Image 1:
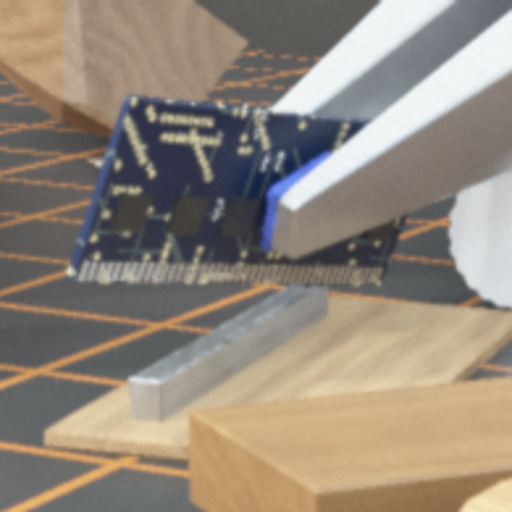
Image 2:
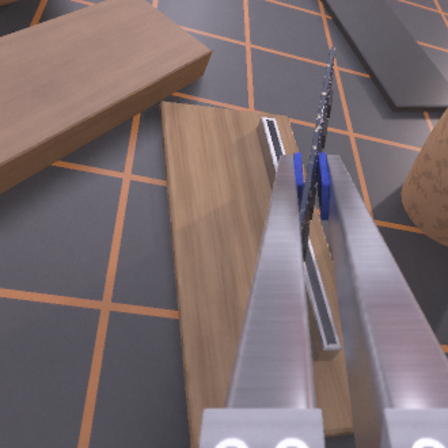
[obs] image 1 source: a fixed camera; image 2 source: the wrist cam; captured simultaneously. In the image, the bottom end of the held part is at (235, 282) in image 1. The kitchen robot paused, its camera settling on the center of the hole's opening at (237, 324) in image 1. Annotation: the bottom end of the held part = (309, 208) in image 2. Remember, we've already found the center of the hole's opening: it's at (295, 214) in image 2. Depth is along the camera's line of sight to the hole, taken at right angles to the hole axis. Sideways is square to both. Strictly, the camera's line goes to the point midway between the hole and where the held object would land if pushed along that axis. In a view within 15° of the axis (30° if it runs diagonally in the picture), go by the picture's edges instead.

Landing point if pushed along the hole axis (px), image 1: (236, 320)
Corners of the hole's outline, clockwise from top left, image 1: (141, 376), (304, 280), (318, 281), (158, 377)
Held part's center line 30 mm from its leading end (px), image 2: (314, 149)
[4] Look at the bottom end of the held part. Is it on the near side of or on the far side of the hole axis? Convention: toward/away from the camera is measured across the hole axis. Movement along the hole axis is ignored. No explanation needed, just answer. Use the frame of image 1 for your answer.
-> Far side
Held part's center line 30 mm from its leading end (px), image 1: (291, 130)
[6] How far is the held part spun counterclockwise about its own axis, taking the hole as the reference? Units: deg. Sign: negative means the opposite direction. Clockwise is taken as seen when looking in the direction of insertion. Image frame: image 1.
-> -23
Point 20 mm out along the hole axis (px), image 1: (236, 214)
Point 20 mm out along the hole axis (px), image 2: (319, 176)
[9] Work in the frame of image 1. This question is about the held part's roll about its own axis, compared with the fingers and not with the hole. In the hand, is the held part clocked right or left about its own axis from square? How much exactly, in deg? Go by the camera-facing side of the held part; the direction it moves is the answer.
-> Left, 11 deg
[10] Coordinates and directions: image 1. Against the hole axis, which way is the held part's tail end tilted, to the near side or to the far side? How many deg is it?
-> Near side, 7 deg
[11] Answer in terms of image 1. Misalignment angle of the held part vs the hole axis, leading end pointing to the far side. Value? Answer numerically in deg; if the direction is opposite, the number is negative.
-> 7
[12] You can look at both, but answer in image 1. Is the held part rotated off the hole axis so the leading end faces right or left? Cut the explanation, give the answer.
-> Left
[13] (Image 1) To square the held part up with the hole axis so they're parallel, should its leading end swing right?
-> Yes
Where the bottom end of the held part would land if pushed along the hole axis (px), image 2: (301, 221)
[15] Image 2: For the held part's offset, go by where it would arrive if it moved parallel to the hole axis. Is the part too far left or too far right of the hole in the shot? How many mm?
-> Right, 3 mm
